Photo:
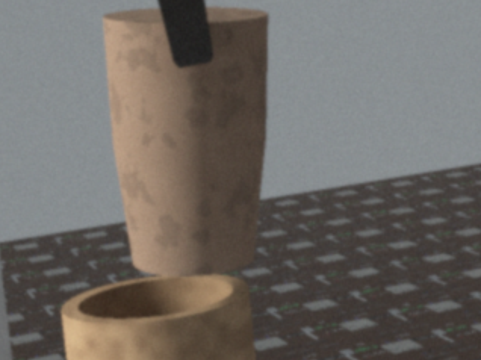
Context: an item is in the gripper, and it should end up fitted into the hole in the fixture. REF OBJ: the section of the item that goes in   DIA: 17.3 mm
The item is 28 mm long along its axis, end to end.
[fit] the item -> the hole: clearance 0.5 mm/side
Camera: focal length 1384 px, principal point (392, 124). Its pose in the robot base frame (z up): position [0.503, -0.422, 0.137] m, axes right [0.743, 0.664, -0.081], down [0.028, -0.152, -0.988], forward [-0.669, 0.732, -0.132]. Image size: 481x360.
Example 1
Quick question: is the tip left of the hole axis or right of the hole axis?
right

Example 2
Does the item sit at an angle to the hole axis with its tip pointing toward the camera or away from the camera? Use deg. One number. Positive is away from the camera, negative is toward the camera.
+3

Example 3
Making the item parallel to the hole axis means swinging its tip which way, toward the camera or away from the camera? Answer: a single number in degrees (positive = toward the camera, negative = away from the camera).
+3

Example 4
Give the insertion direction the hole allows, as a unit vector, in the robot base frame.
[0.00, 0.00, -1.00]

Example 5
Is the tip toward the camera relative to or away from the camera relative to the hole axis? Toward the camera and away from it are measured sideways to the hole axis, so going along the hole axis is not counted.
toward

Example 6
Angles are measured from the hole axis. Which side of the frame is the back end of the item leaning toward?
Right

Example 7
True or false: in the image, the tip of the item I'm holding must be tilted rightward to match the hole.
True

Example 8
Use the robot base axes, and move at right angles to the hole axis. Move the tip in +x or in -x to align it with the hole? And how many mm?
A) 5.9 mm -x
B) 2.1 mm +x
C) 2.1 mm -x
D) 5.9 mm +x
A

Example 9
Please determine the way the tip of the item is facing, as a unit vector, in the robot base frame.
[-0.09, -0.02, -1.00]
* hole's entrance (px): (156, 297)
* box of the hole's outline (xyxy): [77, 277, 232, 318]
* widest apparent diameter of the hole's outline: 156 px
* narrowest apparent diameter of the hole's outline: 37 px
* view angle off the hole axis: 76 deg

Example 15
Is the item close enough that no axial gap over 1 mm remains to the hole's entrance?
no
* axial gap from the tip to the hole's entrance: 4.8 mm
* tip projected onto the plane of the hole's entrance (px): (197, 299)
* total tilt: 5 deg
